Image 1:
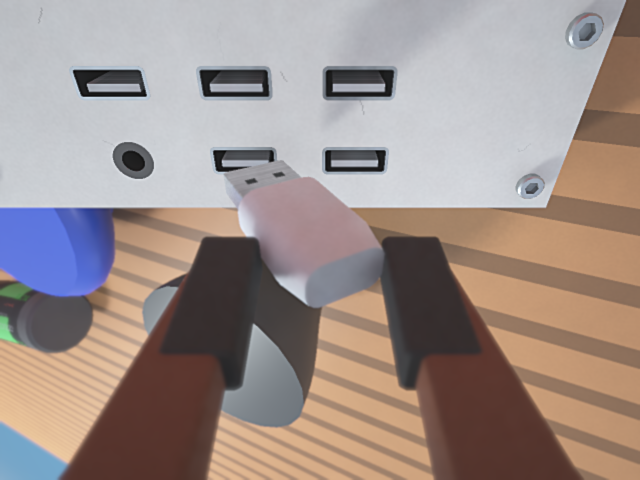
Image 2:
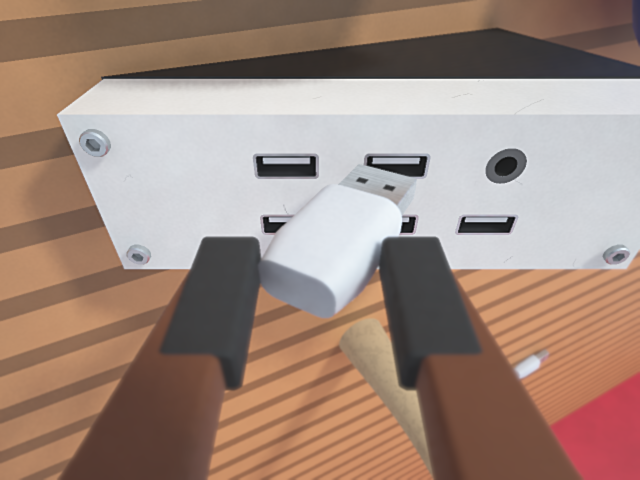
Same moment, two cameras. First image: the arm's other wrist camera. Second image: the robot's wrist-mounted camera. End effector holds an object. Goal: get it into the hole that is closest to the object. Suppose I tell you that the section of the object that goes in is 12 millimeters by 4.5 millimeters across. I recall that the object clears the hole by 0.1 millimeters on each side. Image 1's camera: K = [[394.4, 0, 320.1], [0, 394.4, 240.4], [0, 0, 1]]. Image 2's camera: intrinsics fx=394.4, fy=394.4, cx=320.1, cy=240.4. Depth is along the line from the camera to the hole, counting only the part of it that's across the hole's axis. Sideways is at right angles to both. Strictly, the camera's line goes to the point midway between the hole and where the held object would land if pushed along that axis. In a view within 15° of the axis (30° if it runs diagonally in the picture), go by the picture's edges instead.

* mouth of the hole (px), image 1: [244, 160]
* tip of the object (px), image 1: [254, 176]
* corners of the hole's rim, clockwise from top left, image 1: [212, 149], [273, 149], [275, 171], [216, 171]
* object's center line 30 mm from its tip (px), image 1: [334, 264]
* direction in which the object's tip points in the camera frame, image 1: [-0.49, -0.52, 0.70]
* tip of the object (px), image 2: [386, 180]
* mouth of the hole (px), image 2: [396, 166]
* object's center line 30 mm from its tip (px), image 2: [307, 275]
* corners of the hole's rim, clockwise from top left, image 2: [367, 155], [427, 155], [423, 176], [365, 176]
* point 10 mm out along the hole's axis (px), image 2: [404, 192]
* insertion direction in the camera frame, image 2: [0.00, -0.64, 0.77]
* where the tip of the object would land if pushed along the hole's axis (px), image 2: [382, 165]
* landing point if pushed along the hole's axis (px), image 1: [258, 162]
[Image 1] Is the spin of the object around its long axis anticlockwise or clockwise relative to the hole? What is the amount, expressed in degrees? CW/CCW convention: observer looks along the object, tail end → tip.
0 degrees
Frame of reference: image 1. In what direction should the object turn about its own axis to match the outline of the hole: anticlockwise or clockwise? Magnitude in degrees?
0 degrees
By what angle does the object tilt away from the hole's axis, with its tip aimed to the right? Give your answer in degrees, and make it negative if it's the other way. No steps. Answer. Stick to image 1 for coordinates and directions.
-27
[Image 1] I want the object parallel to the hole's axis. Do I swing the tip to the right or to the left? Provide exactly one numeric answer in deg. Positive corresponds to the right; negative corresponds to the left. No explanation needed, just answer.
27
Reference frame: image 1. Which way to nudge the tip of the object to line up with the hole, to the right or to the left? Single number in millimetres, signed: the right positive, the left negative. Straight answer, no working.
-2.8
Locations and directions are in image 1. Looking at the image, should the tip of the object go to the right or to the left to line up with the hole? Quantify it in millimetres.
left, 2.8 mm
